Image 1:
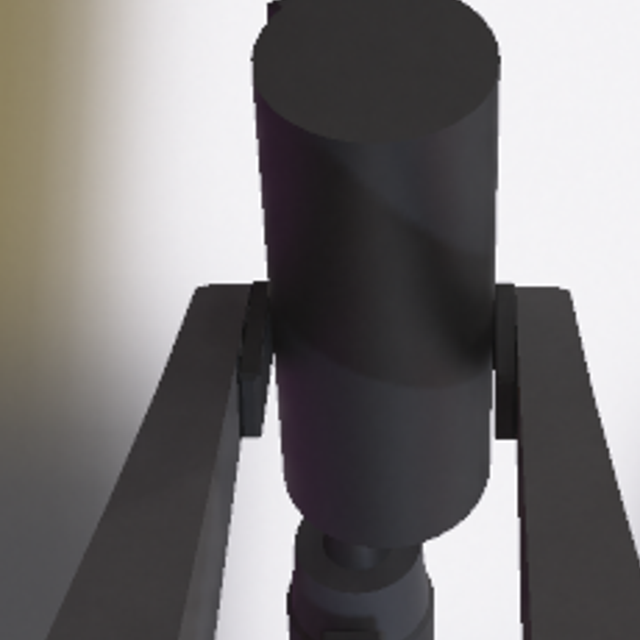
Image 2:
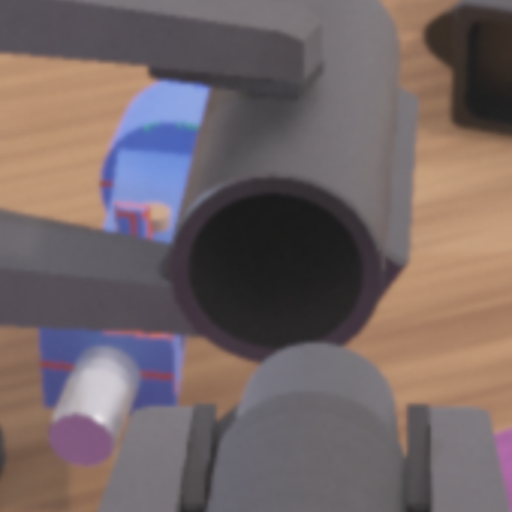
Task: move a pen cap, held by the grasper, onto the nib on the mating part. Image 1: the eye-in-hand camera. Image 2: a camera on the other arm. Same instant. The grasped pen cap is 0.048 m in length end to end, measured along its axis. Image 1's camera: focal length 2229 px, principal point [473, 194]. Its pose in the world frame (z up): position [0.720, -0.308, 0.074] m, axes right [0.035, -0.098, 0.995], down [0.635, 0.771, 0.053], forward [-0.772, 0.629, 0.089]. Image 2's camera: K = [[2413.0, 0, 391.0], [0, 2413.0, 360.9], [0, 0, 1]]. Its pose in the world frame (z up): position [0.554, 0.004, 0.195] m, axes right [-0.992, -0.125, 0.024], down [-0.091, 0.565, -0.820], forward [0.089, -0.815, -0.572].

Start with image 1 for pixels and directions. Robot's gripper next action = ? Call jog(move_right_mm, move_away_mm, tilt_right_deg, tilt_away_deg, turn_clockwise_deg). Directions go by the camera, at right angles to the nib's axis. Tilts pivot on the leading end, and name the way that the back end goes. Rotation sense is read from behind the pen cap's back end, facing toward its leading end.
jog(-2.9, 4.8, 0, 0, 0)
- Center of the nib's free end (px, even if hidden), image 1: [356, 503]
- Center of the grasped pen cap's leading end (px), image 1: [386, 466]
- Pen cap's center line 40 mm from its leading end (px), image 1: [378, 136]
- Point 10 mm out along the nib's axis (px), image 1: [353, 435]
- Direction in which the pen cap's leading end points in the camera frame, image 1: [-0.01, 0.71, 0.70]
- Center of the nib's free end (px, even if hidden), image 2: [323, 373]
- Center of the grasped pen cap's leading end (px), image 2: [275, 272]
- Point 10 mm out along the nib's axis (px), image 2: [330, 314]
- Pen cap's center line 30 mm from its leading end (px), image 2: [299, 125]
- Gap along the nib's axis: 11.3 mm
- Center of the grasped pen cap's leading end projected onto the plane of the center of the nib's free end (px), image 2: [265, 338]
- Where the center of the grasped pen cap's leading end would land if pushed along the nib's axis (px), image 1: [388, 543]
